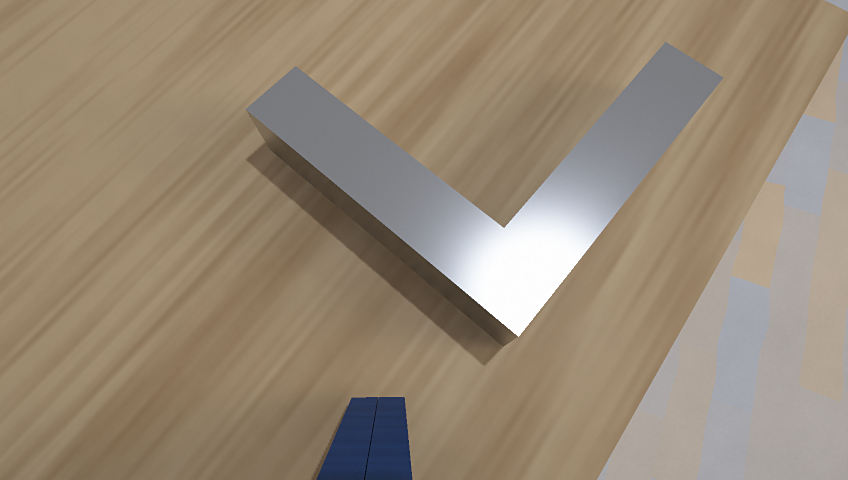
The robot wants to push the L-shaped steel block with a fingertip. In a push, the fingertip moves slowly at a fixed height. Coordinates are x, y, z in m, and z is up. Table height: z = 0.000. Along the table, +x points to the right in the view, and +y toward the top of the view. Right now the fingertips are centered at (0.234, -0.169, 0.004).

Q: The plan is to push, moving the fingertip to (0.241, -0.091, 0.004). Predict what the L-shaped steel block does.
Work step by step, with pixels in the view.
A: The push goes from (379, 405) to (412, 117).
In the view, it goes mostly up.
The center of mass is at (492, 187). Projected to the push's height, it's at (489, 196).
The push's line passes left of the center of mass.
Pushing up, left of the center of mass, turns it clockwise.
Answer: It slides, and turns clockwise by about 35° (seen from above).
